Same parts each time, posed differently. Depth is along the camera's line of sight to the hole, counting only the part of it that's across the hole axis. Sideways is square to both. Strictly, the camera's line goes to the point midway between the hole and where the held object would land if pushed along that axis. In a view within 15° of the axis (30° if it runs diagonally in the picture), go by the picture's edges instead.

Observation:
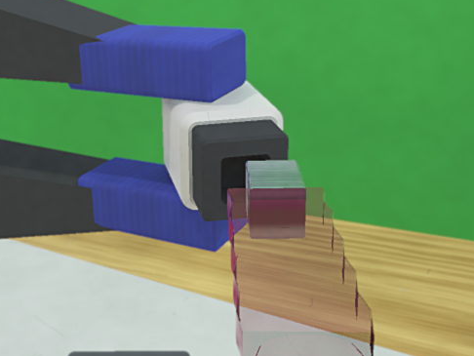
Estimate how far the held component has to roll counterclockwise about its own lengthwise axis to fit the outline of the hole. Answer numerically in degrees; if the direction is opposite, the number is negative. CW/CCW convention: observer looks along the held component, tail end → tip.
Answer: 0
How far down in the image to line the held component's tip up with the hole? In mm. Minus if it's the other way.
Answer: 4
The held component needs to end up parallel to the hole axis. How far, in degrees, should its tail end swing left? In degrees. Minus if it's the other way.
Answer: -12
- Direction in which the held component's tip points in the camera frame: [0.11, -0.33, 0.94]

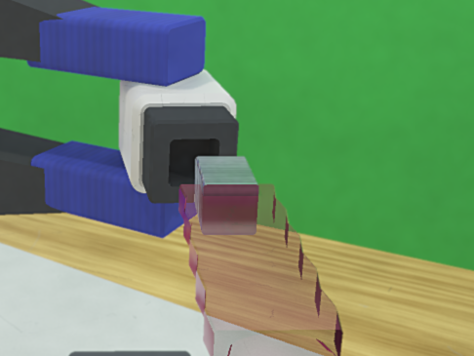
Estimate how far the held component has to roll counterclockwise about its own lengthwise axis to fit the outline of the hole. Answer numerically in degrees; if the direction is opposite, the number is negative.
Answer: -1
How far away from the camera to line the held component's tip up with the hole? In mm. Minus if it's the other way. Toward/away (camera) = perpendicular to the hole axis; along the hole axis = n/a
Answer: 1
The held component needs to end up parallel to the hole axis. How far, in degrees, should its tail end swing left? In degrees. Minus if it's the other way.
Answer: -5
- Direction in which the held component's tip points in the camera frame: [0.00, -0.34, 0.94]

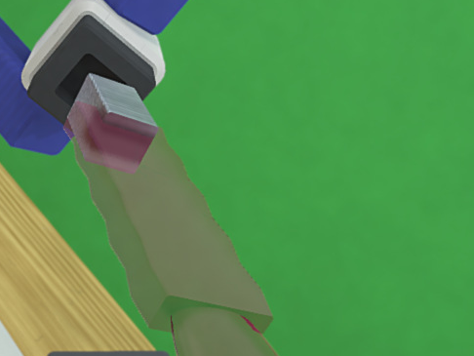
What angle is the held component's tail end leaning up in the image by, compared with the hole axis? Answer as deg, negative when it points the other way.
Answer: -12
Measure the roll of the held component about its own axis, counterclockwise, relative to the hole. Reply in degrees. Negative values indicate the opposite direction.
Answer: 15
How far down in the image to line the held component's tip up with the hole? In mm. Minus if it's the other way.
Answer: 1
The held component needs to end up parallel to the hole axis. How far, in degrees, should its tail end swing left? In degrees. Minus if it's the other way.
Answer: 15
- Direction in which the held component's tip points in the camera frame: [-0.26, -0.53, 0.81]

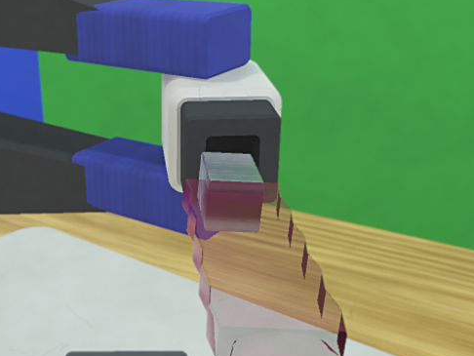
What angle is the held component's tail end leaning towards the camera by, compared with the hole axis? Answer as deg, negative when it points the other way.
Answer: 0
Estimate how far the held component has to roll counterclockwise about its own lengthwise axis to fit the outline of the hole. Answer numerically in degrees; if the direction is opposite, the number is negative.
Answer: 4
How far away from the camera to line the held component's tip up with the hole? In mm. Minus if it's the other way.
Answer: 1
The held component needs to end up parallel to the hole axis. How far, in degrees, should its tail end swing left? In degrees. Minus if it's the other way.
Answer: -1
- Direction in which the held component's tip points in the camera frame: [0.01, -0.35, 0.94]

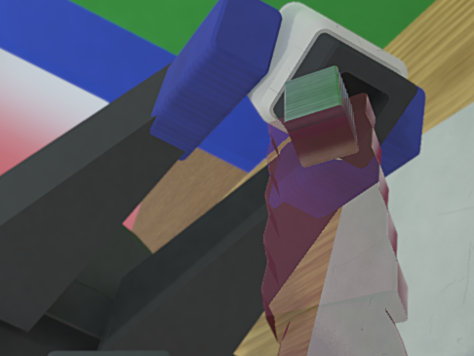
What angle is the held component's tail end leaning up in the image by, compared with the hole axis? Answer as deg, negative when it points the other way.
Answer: -14
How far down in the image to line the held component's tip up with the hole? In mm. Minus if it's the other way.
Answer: 3
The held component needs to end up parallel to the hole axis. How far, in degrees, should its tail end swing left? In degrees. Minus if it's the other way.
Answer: -11
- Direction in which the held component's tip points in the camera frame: [0.18, -0.54, 0.82]

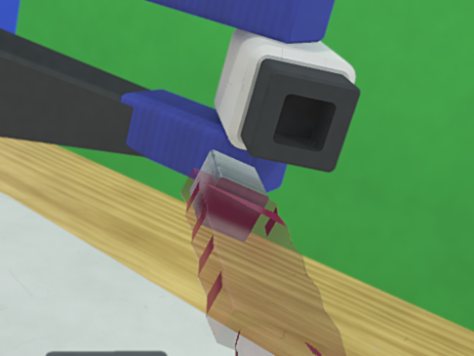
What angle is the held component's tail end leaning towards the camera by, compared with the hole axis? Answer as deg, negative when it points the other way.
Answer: 0
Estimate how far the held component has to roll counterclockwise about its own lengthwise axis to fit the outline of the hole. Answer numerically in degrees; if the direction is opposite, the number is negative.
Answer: 12
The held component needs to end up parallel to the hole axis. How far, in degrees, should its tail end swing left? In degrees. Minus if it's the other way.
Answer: 0
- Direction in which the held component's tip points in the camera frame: [0.00, -0.34, 0.94]
